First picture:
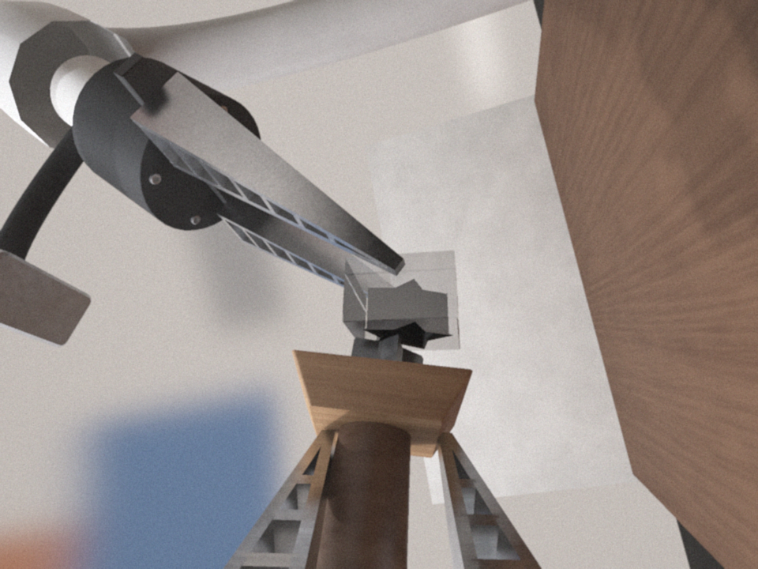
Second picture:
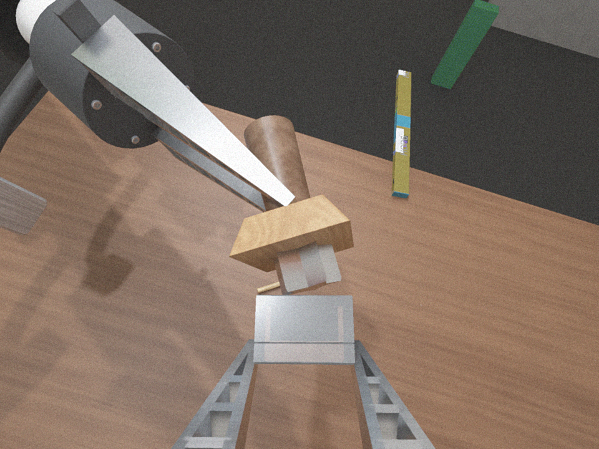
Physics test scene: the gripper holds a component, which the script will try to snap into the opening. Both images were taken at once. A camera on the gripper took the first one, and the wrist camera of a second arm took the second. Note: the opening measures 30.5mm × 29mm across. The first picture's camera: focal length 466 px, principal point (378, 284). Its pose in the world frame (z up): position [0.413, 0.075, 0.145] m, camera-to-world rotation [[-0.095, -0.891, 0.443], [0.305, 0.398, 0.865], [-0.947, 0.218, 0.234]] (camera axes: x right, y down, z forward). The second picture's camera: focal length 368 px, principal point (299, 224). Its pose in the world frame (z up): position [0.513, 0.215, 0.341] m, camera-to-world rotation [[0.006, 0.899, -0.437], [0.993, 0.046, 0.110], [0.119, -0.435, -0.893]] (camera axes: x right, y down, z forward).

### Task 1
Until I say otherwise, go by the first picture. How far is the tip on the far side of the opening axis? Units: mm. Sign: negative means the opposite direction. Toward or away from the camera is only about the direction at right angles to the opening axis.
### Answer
4
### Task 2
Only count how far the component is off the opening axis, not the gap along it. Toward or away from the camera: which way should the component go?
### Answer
Toward the camera
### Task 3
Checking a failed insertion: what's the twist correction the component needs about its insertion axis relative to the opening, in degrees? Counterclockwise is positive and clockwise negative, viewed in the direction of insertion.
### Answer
10°
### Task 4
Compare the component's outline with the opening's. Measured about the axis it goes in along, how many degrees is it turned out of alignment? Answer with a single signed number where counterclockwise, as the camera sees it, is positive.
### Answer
-10 degrees
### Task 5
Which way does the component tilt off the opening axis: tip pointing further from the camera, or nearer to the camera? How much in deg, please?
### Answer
15 degrees further
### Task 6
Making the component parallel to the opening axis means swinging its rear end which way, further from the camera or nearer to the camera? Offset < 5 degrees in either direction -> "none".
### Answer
Further
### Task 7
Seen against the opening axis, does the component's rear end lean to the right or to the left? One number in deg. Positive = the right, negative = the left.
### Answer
-5
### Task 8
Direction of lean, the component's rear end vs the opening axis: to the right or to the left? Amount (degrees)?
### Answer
5 degrees left
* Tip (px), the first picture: (385, 351)
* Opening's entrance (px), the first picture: (405, 337)
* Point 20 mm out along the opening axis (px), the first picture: (405, 391)
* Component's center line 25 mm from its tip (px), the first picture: (377, 414)
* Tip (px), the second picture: (310, 288)
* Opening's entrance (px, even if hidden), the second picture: (304, 301)
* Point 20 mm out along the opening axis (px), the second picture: (304, 257)
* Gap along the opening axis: 5 mm
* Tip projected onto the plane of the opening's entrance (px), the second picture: (310, 298)
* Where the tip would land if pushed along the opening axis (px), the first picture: (385, 340)
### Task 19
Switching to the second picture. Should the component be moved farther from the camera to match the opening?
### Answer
Yes
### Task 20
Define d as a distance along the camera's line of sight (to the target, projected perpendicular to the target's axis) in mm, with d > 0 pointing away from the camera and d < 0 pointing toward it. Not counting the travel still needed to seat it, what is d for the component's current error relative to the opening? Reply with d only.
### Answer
-8
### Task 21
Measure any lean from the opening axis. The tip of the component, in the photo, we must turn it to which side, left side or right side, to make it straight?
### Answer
left
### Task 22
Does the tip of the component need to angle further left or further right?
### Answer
Further left
